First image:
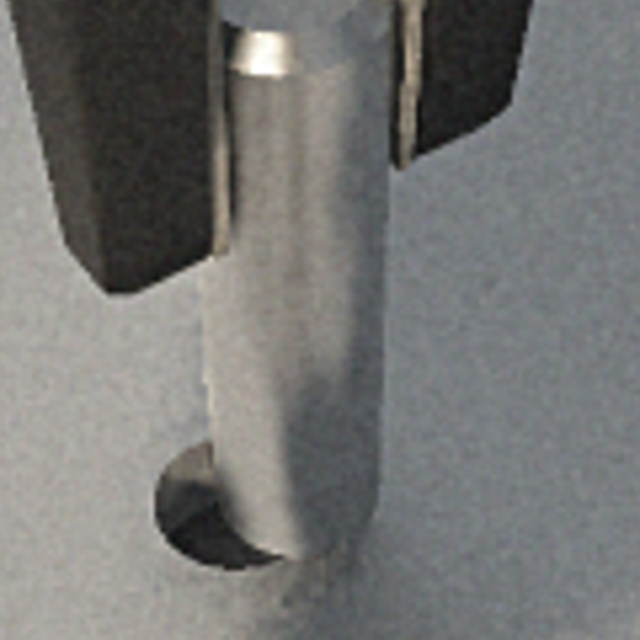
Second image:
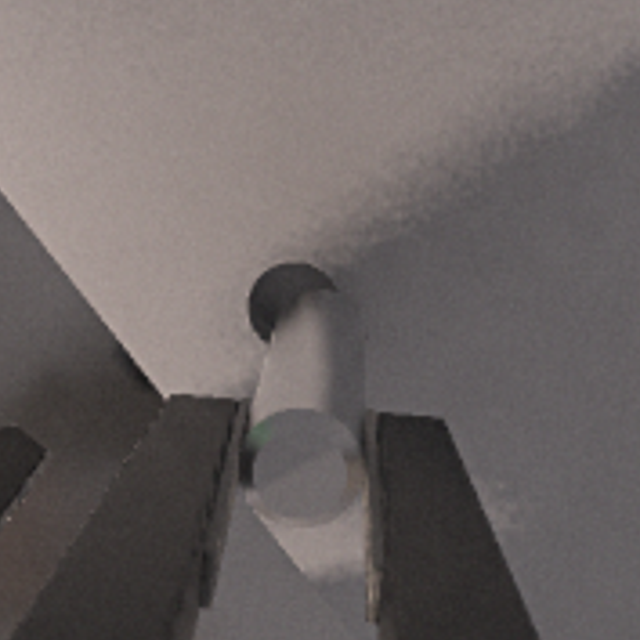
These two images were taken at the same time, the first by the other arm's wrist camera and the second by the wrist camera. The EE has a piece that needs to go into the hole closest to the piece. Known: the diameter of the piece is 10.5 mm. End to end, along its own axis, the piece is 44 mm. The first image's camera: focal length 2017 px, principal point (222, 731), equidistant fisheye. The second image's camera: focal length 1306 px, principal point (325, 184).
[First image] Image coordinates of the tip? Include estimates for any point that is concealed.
(298, 500)
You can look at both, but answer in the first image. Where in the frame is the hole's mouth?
(236, 500)
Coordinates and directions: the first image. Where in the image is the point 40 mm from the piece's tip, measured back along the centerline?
(284, 40)
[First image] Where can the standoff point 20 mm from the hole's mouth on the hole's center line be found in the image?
(227, 298)
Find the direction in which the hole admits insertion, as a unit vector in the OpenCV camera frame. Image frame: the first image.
[0.03, 0.48, 0.88]
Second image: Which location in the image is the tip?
(320, 330)
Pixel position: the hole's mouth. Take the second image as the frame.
(294, 307)
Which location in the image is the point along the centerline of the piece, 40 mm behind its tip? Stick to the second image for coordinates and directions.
(302, 457)
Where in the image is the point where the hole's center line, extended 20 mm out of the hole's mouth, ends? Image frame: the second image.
(286, 358)
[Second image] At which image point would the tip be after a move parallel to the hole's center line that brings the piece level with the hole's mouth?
(320, 329)
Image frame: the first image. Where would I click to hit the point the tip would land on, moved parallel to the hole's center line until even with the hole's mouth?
(298, 502)
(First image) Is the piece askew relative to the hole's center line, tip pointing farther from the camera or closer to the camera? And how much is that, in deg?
Farther, 0.6°
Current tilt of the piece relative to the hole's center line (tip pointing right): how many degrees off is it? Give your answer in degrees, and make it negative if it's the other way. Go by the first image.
0.9
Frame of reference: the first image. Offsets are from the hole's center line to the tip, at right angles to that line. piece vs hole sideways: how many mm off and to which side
4.0 mm, right
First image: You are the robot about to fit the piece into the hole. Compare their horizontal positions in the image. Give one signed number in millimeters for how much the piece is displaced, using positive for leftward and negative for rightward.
-4.0 mm
